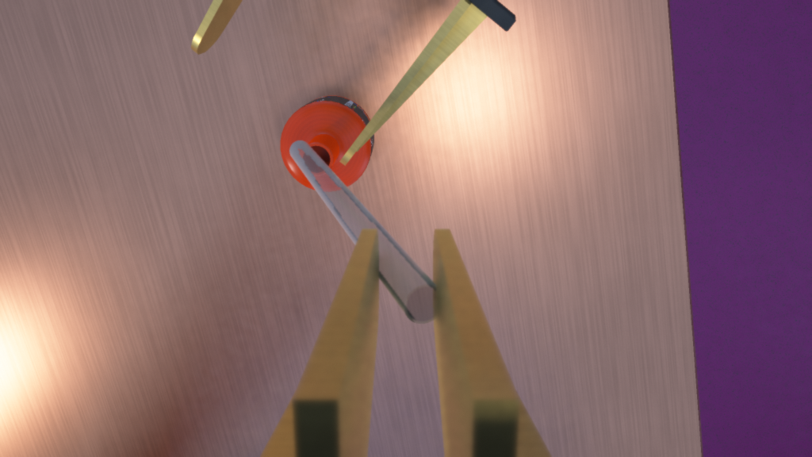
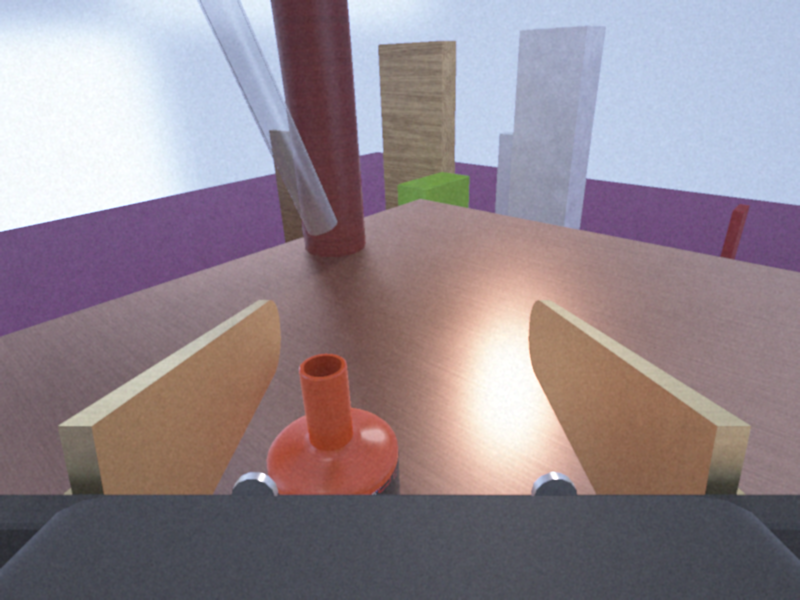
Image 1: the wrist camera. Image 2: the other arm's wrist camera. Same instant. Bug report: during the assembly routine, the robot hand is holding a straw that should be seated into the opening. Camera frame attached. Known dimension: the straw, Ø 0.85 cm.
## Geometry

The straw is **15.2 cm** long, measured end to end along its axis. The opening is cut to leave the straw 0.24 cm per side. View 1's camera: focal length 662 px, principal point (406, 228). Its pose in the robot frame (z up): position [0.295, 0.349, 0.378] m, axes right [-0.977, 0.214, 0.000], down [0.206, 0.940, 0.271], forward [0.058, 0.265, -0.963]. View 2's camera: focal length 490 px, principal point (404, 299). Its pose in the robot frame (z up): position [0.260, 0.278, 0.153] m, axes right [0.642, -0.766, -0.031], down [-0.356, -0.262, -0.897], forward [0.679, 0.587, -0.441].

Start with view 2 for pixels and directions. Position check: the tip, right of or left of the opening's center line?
right
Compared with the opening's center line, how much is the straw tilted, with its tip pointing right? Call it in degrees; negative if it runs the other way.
17
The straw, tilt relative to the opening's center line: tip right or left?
right
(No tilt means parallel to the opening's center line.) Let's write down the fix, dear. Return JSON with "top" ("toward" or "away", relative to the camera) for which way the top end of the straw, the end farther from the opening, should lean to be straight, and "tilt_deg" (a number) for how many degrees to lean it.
{"top": "away", "tilt_deg": 5}
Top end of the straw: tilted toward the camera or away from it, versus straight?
Toward
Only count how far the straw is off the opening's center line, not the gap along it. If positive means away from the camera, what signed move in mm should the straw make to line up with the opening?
+11.7 mm
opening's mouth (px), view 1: (316, 159)
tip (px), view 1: (300, 150)
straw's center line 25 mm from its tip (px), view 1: (311, 164)
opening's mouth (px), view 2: (322, 365)
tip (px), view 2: (322, 227)
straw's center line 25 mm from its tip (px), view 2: (283, 141)
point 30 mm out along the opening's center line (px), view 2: (312, 287)
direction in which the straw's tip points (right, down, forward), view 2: [0.30, 0.78, 0.55]
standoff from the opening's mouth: 53.0 mm
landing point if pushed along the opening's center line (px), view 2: (339, 383)
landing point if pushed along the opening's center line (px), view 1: (317, 133)
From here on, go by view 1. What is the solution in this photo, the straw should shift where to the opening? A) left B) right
A
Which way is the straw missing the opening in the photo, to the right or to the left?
It's missing it to the right.
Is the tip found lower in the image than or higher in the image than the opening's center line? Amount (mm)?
12.6 mm higher
